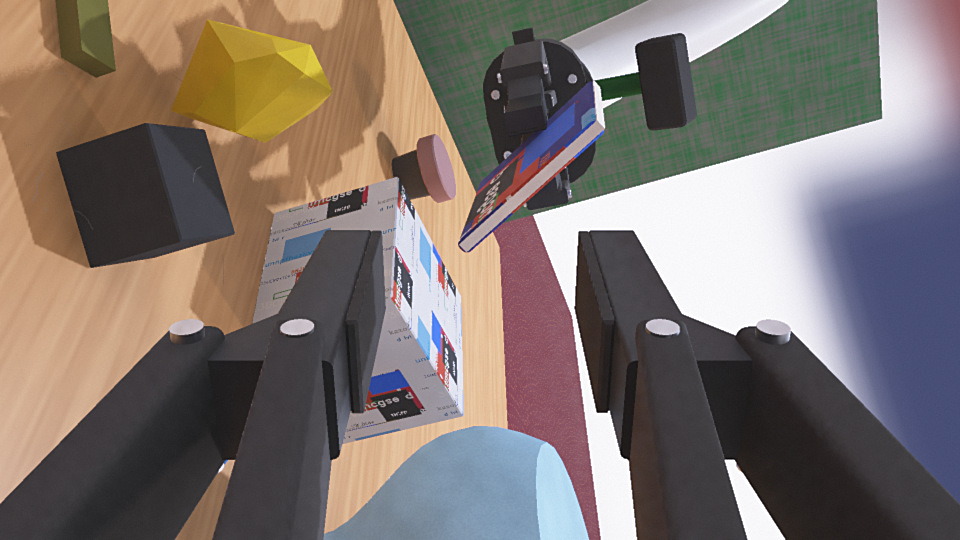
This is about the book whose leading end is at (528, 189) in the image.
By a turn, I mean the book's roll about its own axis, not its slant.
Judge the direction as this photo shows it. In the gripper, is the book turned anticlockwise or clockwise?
Anticlockwise
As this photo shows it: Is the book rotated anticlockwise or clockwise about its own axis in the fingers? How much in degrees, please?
31.9 deg anticlockwise
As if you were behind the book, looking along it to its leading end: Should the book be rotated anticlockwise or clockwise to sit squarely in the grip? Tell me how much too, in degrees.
31.9 deg anticlockwise
